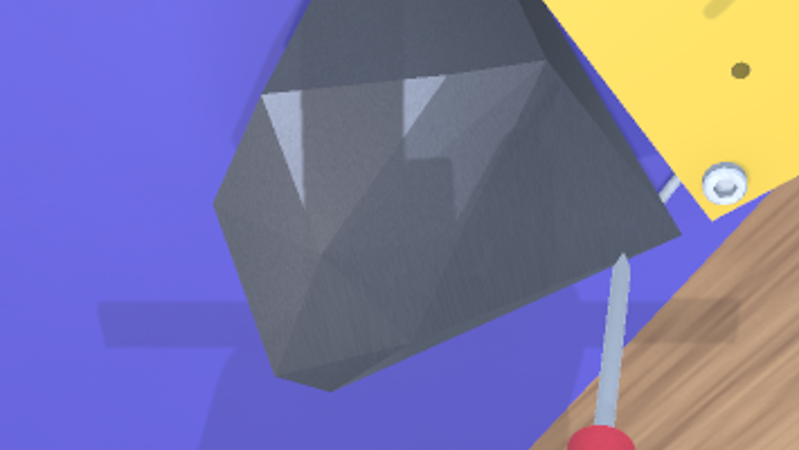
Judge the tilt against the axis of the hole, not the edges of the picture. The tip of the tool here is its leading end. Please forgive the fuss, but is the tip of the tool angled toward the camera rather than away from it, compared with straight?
No
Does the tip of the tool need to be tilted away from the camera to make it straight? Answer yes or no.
no
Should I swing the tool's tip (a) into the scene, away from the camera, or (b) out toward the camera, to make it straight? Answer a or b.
b
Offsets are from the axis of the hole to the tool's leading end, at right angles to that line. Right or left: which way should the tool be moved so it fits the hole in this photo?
right
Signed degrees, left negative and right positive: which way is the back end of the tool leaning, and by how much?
-5°
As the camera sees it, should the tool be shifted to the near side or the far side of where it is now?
the far side
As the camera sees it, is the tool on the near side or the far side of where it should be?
the near side
